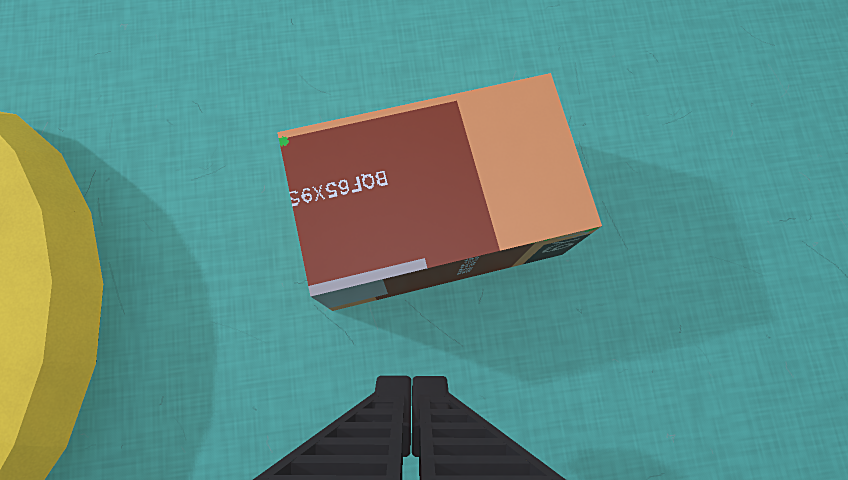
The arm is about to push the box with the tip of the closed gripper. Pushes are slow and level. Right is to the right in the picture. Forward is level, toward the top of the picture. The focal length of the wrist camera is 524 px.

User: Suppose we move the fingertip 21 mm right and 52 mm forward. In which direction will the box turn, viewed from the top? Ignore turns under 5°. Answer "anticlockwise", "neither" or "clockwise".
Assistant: anticlockwise
